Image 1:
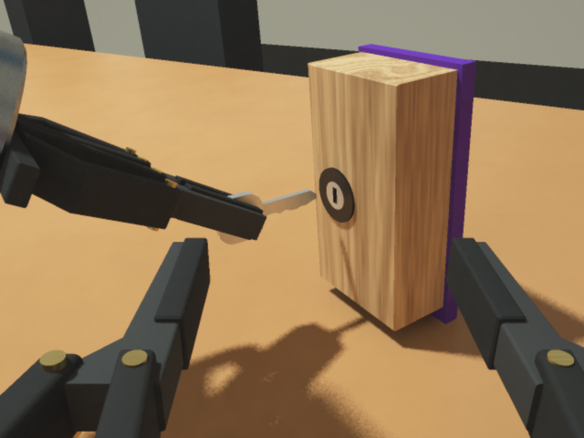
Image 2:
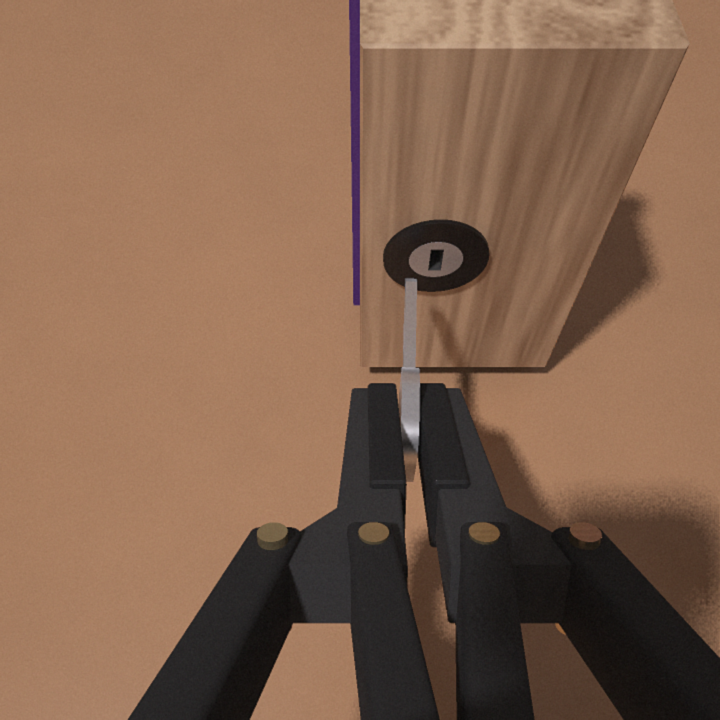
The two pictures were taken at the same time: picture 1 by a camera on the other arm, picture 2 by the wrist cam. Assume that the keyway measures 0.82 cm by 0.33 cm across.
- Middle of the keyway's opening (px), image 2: [435, 259]
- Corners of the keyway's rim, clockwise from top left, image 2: [430, 249], [444, 249], [440, 270], [427, 270]
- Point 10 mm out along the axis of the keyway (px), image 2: [438, 291]
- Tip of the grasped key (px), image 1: [315, 195]
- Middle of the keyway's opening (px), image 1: [334, 195]

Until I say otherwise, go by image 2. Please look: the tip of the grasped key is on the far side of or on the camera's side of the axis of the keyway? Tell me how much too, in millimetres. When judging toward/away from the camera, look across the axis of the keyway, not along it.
Camera's side, 0.8 mm
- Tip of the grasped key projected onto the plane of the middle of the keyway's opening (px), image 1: [326, 191]
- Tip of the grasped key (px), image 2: [410, 281]

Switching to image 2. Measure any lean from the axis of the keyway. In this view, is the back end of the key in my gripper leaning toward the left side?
Yes

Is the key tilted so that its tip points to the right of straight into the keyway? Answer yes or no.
yes

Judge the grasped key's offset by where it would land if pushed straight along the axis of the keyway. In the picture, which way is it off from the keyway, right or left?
left
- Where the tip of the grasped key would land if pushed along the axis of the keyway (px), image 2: [409, 259]
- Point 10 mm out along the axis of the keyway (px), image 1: [317, 201]
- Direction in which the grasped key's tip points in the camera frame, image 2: [0.06, -0.85, 0.52]
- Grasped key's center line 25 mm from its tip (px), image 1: [268, 209]
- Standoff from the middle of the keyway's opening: 6.8 mm

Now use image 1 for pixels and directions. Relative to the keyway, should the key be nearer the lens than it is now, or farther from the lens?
Nearer

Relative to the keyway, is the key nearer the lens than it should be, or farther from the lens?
Farther

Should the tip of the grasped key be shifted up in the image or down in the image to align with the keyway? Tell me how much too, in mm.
Down, 3.2 mm

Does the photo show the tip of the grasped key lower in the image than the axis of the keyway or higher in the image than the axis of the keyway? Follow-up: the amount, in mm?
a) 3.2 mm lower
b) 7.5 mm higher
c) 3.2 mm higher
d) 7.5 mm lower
c
